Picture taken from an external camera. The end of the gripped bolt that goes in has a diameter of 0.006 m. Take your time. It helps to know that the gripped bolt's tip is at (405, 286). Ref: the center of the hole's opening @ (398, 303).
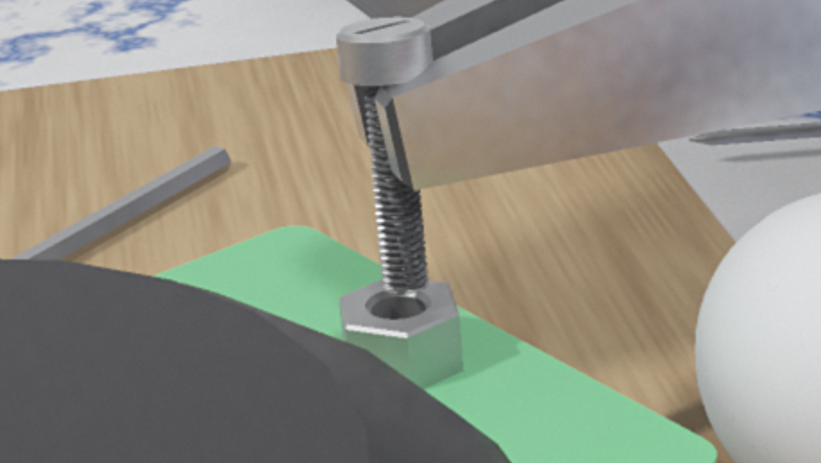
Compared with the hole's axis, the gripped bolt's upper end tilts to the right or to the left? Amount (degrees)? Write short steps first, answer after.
Tip at (405, 286)
30 mm back along its center line: (384, 52)
If it were straight, that would be at (388, 61)
The difference has a component of 2.9 px to the left
At about 8.35 px/mm, that's 2.9 / 8.35 = 0.3 mm
Its upper end leans asin(0.3 / 30) = 1° that way, so its tip points to the right
Answer: 1° left

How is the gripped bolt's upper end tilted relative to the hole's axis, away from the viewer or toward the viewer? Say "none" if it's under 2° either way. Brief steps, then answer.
If it were straight, the gripped bolt would be seen about 63° from end-on
It's seen about 70° from end-on
Its upper end leans 70 - 63 = 7° away from the viewer, so its tip points toward the viewer
Answer: away

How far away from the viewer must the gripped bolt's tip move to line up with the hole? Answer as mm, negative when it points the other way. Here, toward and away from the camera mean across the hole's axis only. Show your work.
Tip at (405, 286), hole at (398, 303)
Gap along the axis ≈ 2.6 mm
Pushed straight in, it lands at (407, 305)
Its miss has a component of 2.5 px toward the viewer
Scale that way ≈ 3.79 px/mm
Offset = 2.5 / 3.79 = 0.7 mm
Answer: 0.7

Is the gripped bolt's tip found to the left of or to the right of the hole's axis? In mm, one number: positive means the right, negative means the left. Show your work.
Tip at (405, 286), hole at (398, 303)
Gap along the axis ≈ 2.6 mm
Pushed straight in, it lands at (407, 305)
Its miss has a component of 8.9 px to the right
Scale that way ≈ 8.02 px/mm
Offset = 8.9 / 8.02 = 1.1 mm
Answer: 1.1

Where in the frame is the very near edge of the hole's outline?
(399, 316)

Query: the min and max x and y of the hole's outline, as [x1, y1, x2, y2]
[370, 290, 425, 316]

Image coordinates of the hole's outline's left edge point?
(370, 305)

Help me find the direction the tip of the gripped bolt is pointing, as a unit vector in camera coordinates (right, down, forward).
[0.09, 0.97, 0.21]

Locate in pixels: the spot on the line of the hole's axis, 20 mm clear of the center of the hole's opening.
(386, 156)

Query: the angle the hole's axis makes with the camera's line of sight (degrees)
62
